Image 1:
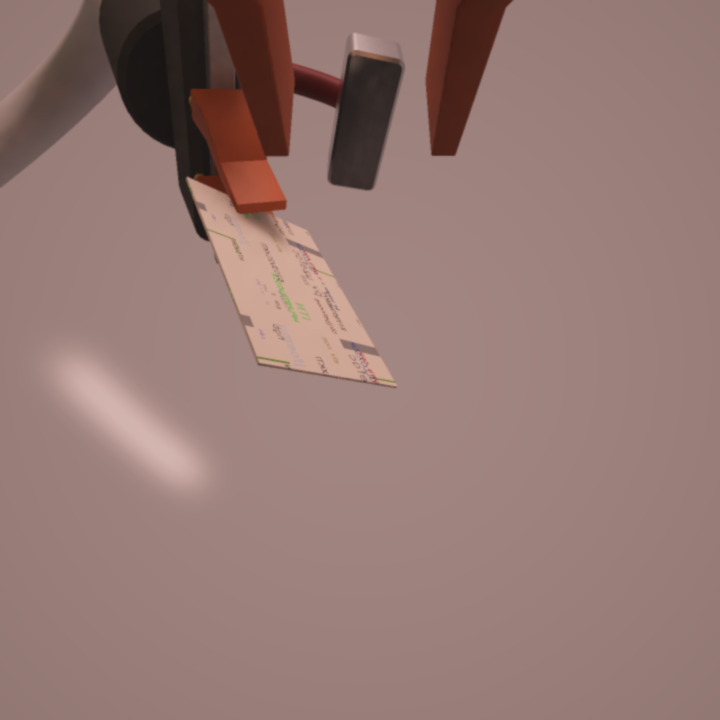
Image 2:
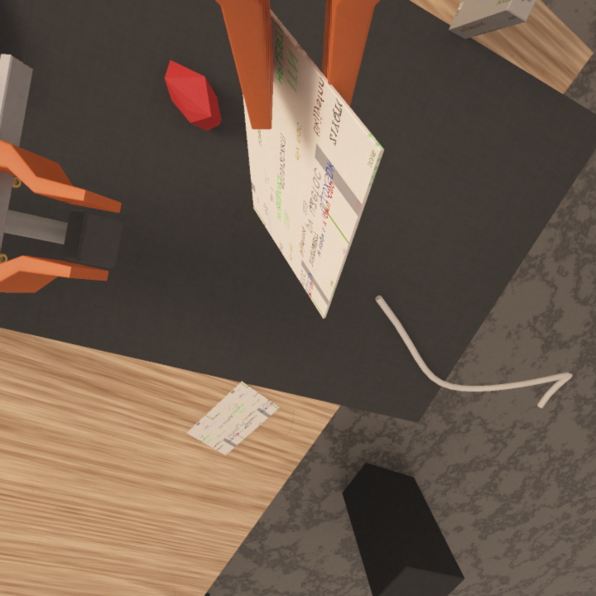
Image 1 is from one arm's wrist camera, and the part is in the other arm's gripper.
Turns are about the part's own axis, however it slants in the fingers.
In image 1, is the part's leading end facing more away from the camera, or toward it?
Toward
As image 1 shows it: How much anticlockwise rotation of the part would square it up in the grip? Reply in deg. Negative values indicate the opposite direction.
30.2
